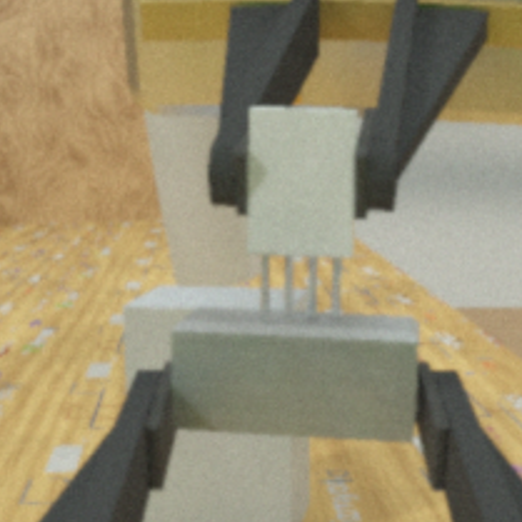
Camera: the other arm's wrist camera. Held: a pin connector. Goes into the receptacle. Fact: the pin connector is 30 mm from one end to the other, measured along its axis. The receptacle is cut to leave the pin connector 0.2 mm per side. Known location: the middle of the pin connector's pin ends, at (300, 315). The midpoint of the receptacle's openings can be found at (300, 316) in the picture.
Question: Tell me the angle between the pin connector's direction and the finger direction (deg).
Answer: 72 deg

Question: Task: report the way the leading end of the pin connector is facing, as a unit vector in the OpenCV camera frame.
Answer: [-0.02, 0.96, 0.28]

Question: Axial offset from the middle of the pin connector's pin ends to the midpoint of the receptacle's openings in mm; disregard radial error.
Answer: 0 mm

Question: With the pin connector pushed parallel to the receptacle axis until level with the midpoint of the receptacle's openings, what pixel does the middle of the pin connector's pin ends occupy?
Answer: (300, 316)

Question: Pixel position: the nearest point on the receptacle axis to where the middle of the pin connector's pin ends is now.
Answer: (300, 315)
